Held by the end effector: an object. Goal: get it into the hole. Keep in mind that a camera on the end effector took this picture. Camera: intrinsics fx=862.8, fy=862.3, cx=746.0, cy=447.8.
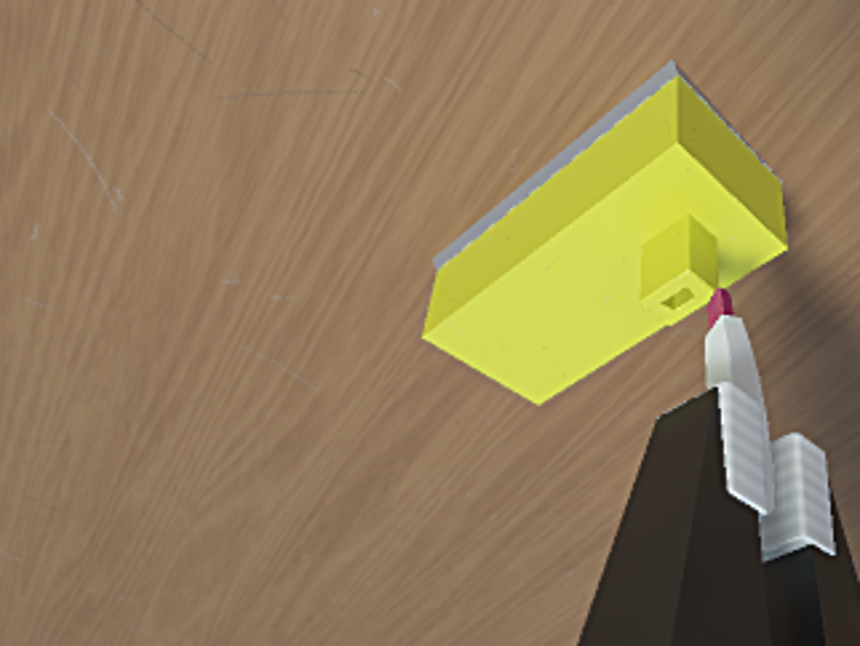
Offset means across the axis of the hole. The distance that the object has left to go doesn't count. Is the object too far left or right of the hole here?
right
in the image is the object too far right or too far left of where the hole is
too far right
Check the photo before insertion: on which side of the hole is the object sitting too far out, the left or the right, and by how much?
The right, 6.9 mm
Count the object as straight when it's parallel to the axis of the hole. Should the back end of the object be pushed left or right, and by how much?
Left, 6°
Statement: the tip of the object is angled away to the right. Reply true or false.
false
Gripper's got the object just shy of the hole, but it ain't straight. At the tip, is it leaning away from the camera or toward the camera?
Toward
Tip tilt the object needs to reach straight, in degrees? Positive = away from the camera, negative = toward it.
+7°
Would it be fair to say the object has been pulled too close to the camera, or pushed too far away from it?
pulled
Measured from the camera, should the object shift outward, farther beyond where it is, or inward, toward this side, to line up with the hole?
Outward
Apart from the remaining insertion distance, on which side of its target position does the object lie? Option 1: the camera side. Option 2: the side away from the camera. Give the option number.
1
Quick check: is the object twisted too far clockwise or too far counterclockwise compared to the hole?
counterclockwise
